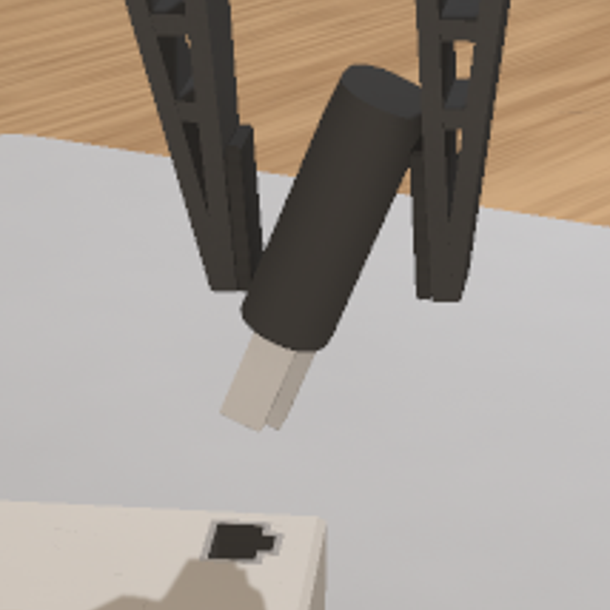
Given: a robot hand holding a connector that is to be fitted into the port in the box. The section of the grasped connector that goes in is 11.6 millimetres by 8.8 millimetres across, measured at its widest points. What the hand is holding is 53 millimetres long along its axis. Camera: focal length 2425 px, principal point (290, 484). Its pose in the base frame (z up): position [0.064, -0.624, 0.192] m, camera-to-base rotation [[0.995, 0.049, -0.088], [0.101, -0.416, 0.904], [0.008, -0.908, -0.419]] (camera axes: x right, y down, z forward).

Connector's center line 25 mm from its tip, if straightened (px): (249, 247)
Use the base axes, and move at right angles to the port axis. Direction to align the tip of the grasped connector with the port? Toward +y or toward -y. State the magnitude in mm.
1.4 mm -y
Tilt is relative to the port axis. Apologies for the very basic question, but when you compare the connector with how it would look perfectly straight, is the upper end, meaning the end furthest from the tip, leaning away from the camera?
No
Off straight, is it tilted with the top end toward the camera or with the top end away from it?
Top toward
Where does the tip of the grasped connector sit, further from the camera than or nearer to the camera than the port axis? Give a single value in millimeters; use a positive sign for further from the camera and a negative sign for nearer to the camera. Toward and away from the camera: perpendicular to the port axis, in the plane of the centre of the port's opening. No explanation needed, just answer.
1.1
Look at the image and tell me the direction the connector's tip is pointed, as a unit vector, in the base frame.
[-0.36, 0.05, -0.93]
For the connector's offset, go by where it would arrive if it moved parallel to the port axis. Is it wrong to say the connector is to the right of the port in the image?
No
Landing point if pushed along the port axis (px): (248, 538)
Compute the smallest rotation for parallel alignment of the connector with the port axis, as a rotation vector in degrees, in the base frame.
[-3, -21, 0]
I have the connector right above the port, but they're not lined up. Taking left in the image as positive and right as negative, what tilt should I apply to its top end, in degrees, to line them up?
21°
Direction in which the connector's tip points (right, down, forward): [-0.36, 0.80, 0.47]
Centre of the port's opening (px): (236, 541)
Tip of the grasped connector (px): (249, 408)
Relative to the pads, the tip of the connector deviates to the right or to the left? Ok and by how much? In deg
24 deg left
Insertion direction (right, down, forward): [-0.01, 0.91, 0.42]
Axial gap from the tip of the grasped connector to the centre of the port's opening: 21.3 mm
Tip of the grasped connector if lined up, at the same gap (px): (235, 411)
